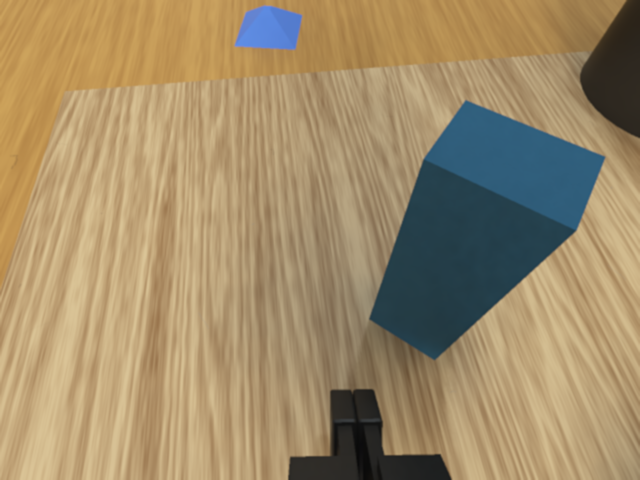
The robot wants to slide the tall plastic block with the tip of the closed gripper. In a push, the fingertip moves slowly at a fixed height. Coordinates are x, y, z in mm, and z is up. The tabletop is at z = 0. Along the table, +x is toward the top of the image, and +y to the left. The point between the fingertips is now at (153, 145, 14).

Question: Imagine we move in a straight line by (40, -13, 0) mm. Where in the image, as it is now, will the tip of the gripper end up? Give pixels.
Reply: (384, 298)

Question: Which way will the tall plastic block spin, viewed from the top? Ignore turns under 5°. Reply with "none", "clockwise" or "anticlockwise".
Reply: clockwise

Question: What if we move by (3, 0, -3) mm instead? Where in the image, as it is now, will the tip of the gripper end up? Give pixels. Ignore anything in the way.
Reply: (350, 418)
